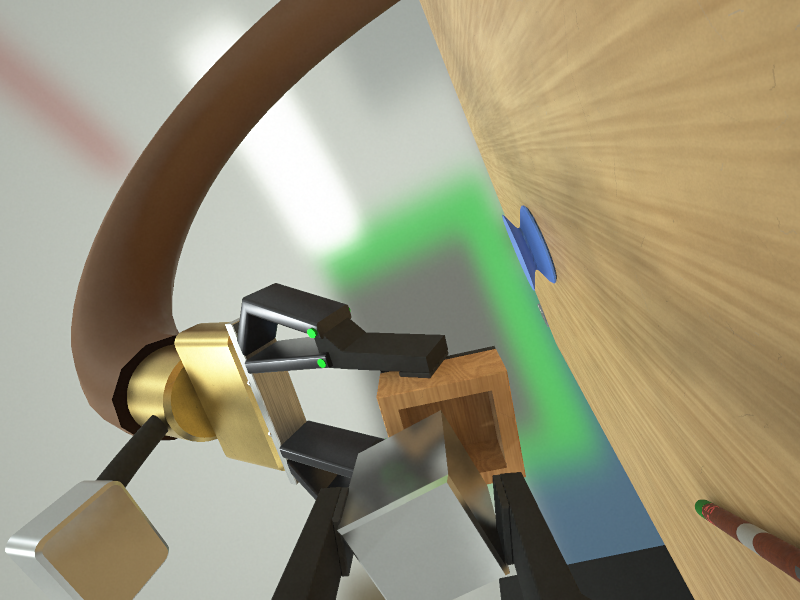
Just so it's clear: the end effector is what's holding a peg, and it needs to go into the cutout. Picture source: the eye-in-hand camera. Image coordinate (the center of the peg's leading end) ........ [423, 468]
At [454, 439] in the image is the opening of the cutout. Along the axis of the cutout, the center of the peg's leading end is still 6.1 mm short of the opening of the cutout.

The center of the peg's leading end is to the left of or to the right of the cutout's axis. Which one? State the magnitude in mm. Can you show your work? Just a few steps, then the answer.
Leading end at [423, 468], cutout at [454, 439]
Gap along the axis ≈ 6.1 mm
Pushed straight in, it lands at [422, 457]
Its miss has a component of 33.2 px left
Scale that way ≈ 2.47 px/mm
Offset = 33.2 / 2.47 = 13.4 mm
Final answer: left, 13.4 mm
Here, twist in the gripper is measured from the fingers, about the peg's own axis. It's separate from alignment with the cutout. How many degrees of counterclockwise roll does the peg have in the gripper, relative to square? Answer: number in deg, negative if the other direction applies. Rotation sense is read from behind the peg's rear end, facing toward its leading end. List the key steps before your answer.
Across its leading end, its midline runs from [385, 487] to [461, 448]
Square in the fingers, that would run from [379, 471] to [467, 464]
So it's rolled about 24° counterclockwise
Final answer: 24
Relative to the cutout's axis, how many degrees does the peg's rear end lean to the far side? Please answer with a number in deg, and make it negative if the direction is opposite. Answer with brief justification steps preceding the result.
If it were straight, the peg would be seen about 42° from end-on
It's seen about 35° from end-on
Its rear end leans 42 - 35 = 7° to the near side, so its leading end points to the far side
Final answer: -7
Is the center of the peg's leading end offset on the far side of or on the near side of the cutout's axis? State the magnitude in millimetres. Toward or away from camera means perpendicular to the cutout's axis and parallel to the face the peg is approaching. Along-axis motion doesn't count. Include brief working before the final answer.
Leading end at [423, 468], cutout at [454, 439]
Gap along the axis ≈ 6.1 mm
Pushed straight in, it lands at [422, 457]
Its miss has a component of 14.8 px to the far side
Scale that way ≈ 2.06 px/mm
Offset = 14.8 / 2.06 = 7.2 mm
Final answer: far side, 7.2 mm
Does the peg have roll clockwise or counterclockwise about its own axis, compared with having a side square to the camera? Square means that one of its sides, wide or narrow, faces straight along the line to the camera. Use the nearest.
counterclockwise
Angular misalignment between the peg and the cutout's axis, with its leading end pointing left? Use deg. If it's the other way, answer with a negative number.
-1
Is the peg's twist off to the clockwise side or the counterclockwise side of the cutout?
counterclockwise
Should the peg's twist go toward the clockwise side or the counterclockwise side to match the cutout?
clockwise
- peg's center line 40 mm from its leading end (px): [424, 554]
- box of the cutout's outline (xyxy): [398, 390, 507, 484]
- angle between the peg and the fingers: 0°
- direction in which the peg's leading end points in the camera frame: [0.03, -0.18, 0.98]
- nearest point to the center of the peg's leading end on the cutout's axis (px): [455, 449]
